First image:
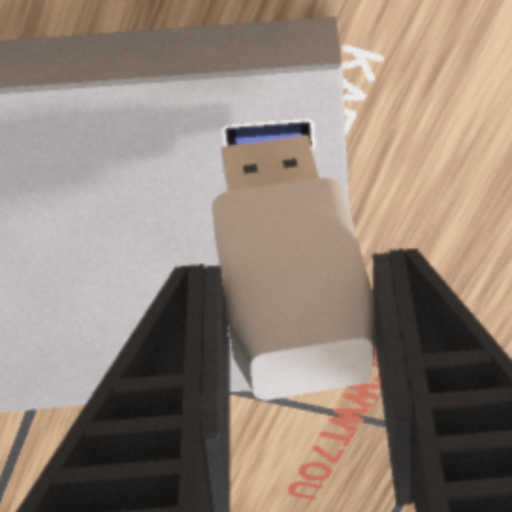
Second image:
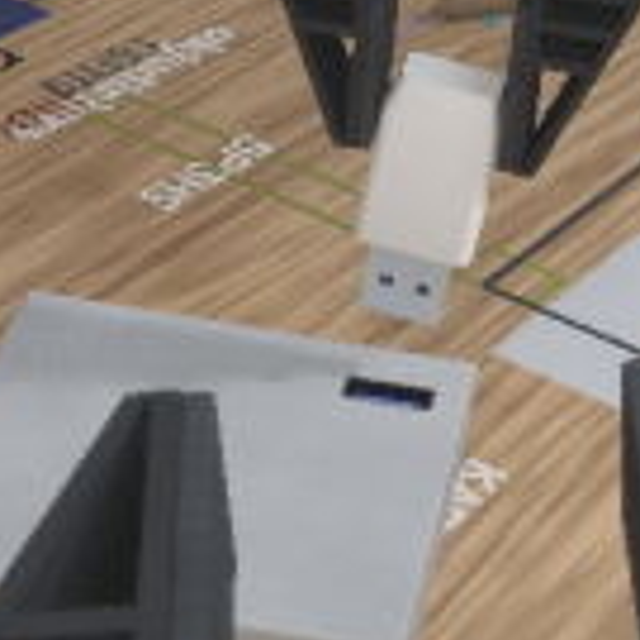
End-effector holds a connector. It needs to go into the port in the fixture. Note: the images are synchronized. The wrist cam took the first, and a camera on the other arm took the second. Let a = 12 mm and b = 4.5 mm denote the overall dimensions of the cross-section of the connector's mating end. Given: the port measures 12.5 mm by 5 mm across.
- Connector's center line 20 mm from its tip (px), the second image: (426,192)
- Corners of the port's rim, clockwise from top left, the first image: (224,127), (310,120), (312,148), (227,154)
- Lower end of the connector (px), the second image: (399,308)
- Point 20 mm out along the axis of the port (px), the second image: (401,274)

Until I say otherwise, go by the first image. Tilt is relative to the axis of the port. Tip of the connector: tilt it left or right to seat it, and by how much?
Right by 6°

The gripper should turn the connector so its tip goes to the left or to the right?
So the tip goes to the right.

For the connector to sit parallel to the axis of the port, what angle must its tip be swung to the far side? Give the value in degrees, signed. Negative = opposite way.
1
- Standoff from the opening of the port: 10.8 mm

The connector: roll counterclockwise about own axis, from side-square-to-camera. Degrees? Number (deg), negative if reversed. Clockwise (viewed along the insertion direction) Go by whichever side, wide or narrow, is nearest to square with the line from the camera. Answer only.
-6
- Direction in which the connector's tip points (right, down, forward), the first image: [-0.20, -0.57, 0.80]
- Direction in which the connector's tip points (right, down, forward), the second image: [-0.22, 0.86, 0.45]
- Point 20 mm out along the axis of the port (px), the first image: (272,227)
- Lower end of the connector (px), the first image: (265,152)
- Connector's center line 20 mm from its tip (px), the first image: (287,252)

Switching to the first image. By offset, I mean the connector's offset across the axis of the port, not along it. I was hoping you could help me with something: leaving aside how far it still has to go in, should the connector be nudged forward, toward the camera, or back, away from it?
back

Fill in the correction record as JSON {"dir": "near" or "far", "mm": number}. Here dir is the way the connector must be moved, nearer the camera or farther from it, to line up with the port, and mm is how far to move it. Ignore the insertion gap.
{"dir": "far", "mm": 5.5}
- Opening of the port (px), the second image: (388,393)
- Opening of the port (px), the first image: (268,137)
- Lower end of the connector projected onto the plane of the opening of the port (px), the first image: (263,107)
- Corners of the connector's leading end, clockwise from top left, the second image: (362,289), (442,310), (437,328), (356,306)
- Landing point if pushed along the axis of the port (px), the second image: (393,372)
